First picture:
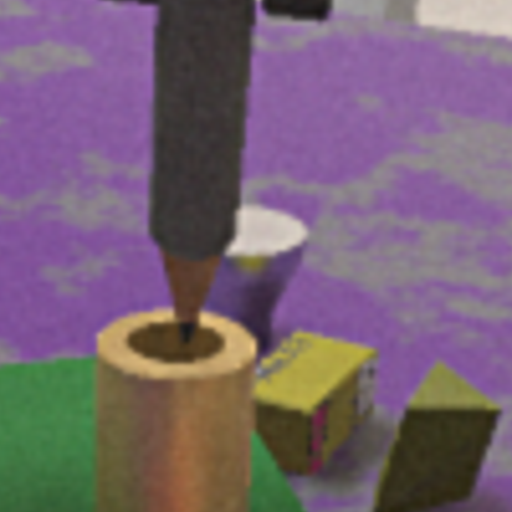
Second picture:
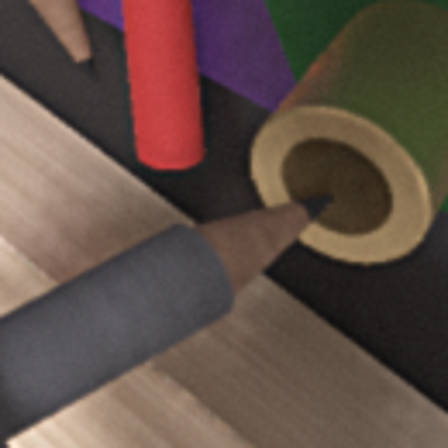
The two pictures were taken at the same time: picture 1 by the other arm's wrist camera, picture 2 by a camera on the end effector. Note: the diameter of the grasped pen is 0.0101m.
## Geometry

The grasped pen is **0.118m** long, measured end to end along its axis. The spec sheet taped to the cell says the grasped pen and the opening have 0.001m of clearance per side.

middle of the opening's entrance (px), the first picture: (176, 341)
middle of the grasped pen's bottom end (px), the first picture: (186, 341)
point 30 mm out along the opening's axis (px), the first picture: (182, 99)
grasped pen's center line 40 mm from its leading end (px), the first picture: (201, 84)
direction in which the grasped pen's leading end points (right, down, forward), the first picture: [-0.04, 0.59, 0.81]
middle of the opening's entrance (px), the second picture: (335, 187)
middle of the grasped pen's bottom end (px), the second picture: (330, 197)
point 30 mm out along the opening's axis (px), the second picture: (222, 351)
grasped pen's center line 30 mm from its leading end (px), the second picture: (115, 315)
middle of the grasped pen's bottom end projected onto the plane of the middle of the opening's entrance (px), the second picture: (331, 195)
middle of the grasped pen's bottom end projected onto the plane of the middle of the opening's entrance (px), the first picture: (186, 343)
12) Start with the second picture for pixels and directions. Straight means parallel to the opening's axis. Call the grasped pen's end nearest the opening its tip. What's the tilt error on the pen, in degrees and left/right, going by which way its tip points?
20° right
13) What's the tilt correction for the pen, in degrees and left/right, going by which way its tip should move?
20° left
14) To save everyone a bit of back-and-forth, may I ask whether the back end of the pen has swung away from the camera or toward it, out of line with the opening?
Away
